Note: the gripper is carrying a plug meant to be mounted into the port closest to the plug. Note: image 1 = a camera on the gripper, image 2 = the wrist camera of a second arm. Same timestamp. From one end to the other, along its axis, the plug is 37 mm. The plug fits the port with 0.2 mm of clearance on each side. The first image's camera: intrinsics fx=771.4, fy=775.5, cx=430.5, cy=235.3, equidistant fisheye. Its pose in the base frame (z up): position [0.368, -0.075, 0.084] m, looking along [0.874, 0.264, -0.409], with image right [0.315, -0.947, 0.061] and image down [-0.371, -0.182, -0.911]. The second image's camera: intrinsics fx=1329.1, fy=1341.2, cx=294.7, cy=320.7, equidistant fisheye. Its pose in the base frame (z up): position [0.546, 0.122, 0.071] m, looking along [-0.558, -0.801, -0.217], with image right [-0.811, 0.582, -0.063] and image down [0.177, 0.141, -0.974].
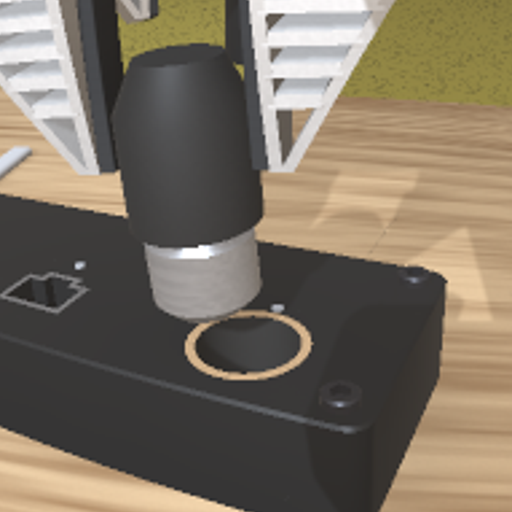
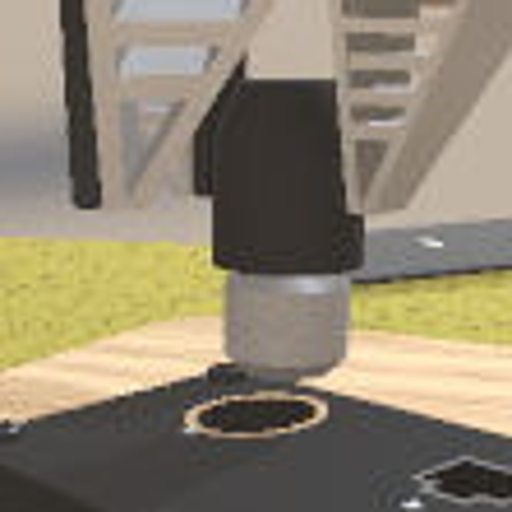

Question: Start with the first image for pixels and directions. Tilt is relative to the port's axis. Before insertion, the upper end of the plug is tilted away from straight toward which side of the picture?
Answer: Left
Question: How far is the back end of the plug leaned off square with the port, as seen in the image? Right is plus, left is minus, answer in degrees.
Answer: -4°
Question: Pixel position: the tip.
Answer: (209,302)
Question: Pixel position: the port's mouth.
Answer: (248,343)
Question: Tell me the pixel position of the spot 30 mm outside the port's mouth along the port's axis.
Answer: (239,153)
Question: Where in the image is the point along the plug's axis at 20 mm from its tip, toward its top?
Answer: (191,176)
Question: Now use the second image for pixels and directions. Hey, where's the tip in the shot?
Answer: (286,369)
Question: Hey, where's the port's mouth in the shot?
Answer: (256,414)
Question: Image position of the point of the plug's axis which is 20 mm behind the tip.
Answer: (288,215)
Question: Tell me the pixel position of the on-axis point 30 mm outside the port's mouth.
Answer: (240,189)
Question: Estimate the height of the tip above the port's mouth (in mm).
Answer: 6.7
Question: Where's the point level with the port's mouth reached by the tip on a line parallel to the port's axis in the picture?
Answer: (289,419)
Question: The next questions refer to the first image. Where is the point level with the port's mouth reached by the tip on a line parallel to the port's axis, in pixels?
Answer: (212,340)
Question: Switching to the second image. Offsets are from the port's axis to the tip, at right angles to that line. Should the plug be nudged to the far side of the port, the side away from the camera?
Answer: Yes
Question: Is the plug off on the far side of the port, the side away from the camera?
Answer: No
